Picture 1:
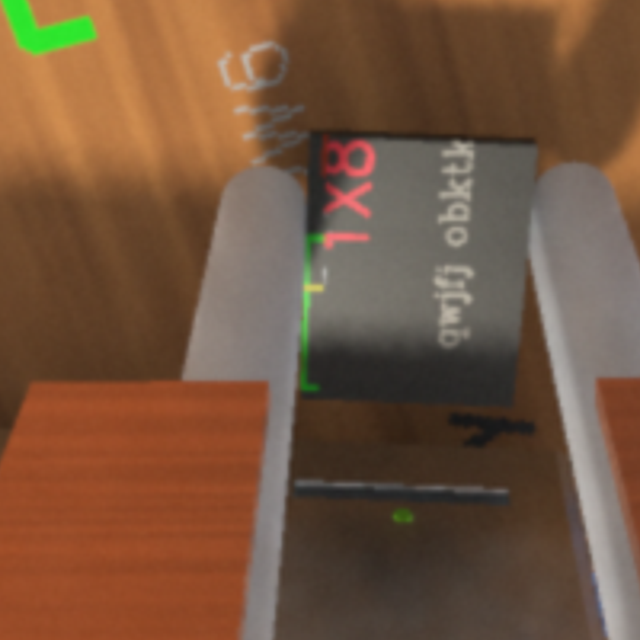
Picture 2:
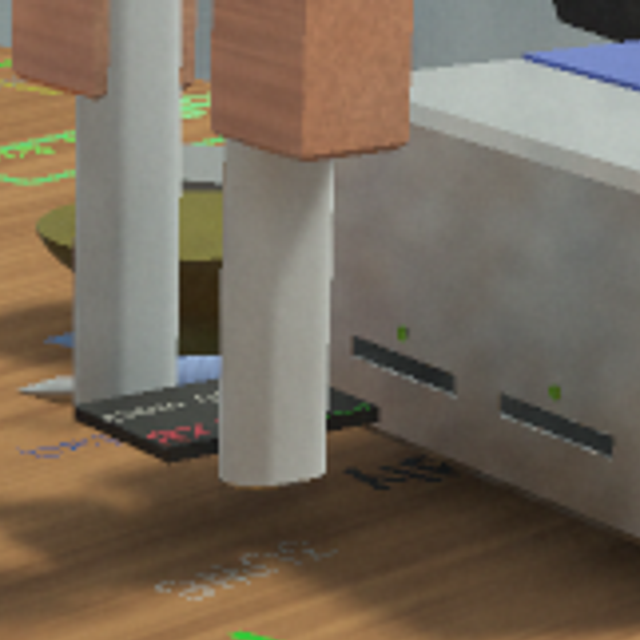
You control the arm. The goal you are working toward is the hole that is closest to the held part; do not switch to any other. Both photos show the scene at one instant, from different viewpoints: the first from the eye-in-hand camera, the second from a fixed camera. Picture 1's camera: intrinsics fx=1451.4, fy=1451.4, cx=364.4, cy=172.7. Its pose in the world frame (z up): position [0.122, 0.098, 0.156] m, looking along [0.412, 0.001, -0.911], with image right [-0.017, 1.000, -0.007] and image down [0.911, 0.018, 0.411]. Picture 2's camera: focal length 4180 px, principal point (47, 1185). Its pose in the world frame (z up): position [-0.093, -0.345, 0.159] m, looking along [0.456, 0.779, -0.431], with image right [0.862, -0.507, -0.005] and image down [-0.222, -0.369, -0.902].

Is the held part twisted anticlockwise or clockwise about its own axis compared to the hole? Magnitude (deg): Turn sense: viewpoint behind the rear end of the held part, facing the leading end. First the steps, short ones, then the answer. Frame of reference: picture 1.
Across its leading end, its midline runs from (301, 395) to (512, 403)
Matched to the hole, that would run from (301, 395) to (512, 403)
So it's rolled about 0°
So: 0°
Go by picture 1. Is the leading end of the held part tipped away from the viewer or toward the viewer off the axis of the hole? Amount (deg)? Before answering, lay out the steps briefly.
If it were straight, the held part would be seen about 57° from end-on
It's seen about 59° from end-on
Its rear end leans 59 - 57 = 2° away from the viewer, so its leading end points toward the viewer
So: toward, 2°
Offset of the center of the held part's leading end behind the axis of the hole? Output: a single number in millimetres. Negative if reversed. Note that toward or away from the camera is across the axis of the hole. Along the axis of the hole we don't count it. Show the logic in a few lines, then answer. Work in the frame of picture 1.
Picture 1: leading end at (406, 399), hole at (401, 493)
Picture 2: leading end at (330, 393), hole at (402, 365)
Let g be the gap along the axis, d the offset away from picture 1's camera, and s the offset to the right in picture 1
s ≈ -0.1 mm
In picture 1 it looks 10.4 mm out along the axis: 0.8 g + 0.6 d = 10.4
In picture 2 it looks 2.2 mm across the axis (down is positive): 0.94 d - 0.35 s = 2.2
Solving: g = 11.3 mm, d = 2.3 mm
So: 2.3
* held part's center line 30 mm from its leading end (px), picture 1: (422, 153)
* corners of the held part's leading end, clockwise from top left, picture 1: (301, 390), (511, 398), (513, 408), (300, 400)
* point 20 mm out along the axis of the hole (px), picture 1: (411, 343)
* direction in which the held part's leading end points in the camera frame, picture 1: [-0.04, 0.92, 0.38]
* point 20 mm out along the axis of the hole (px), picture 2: (274, 384)
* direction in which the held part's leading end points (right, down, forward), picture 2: [0.87, -0.24, 0.42]
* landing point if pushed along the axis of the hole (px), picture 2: (402, 382)
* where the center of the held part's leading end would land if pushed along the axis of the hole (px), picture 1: (401, 481)
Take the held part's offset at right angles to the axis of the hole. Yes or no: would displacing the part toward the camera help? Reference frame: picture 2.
Yes
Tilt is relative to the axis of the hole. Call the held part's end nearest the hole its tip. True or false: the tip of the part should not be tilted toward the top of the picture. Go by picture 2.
True
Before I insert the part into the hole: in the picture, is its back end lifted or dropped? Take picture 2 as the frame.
Dropped
